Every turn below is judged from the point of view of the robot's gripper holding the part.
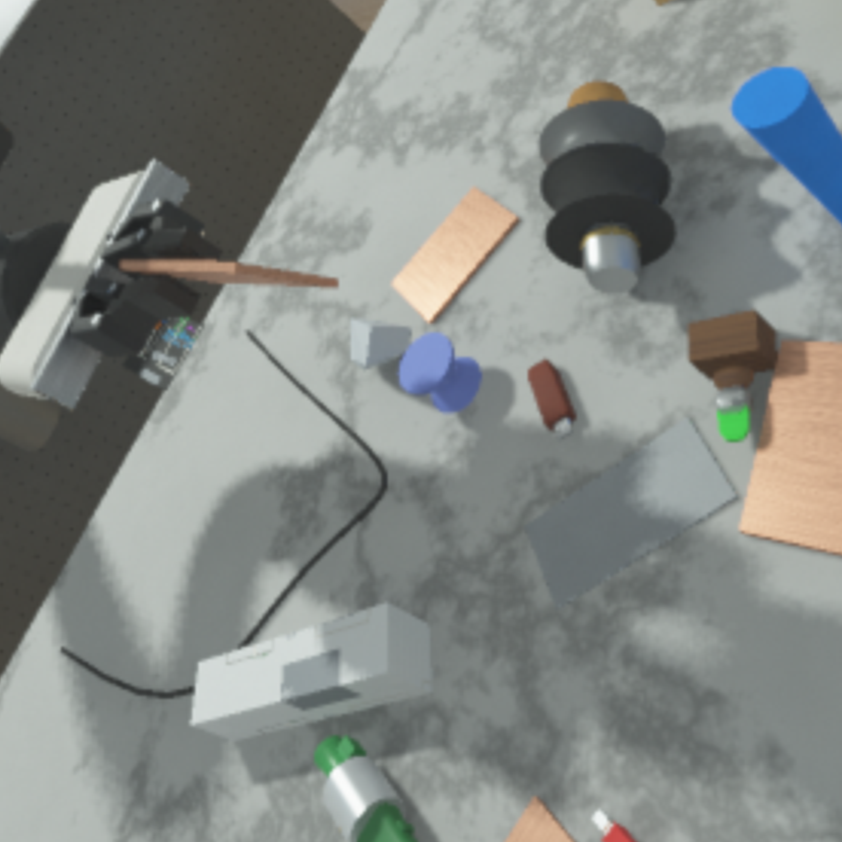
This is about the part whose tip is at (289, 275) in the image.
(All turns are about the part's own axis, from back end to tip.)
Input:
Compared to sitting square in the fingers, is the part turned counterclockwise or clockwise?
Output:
clockwise
